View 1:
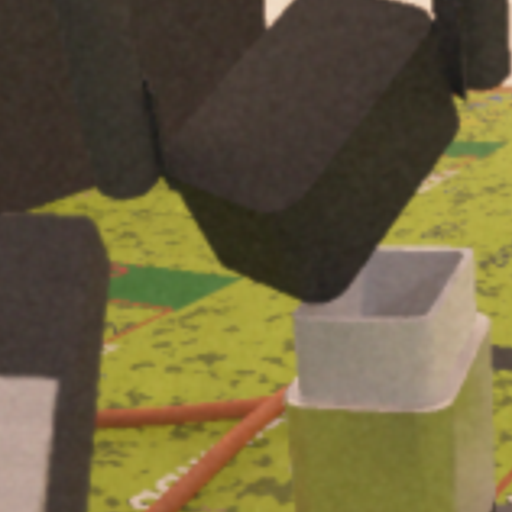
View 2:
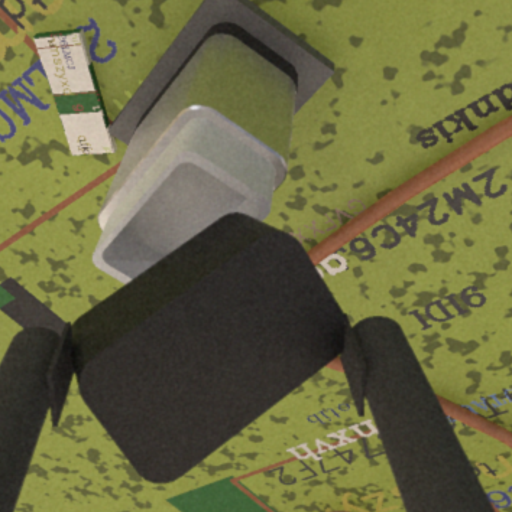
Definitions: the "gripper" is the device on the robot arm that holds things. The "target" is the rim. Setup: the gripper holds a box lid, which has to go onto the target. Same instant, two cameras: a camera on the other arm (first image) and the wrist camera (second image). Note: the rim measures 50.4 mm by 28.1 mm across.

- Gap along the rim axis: 19 mm
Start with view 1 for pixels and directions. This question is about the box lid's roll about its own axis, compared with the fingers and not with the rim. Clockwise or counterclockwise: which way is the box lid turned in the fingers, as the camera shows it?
counterclockwise
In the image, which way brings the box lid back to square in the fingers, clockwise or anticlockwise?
clockwise
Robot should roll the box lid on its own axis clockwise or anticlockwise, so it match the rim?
anticlockwise
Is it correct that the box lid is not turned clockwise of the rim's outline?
No
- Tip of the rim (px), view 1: (389, 280)
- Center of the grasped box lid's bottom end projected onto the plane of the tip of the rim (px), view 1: (345, 272)
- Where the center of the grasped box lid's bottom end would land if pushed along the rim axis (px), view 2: (199, 267)
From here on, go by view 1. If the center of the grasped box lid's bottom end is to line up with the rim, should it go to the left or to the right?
Right
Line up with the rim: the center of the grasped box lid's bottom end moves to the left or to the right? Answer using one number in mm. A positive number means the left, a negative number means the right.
-9
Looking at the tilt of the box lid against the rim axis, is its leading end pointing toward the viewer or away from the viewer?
Away
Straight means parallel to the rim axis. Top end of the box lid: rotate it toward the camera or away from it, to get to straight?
Away
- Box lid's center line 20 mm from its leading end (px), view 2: (208, 342)
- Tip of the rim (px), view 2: (177, 235)
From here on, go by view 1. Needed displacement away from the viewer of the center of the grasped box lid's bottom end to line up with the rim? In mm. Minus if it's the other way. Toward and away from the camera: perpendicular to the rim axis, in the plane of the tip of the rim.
-8
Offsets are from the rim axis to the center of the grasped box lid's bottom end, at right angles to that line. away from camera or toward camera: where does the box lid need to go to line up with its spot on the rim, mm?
toward camera, 8 mm
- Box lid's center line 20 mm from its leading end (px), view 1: (313, 123)
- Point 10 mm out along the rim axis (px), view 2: (169, 260)
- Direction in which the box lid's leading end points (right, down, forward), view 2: [-0.27, -0.11, 0.96]
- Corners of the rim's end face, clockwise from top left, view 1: (356, 245), (476, 247), (430, 324), (286, 319)
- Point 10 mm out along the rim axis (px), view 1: (386, 234)
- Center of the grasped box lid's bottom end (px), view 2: (187, 317)
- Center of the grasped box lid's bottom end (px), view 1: (339, 186)
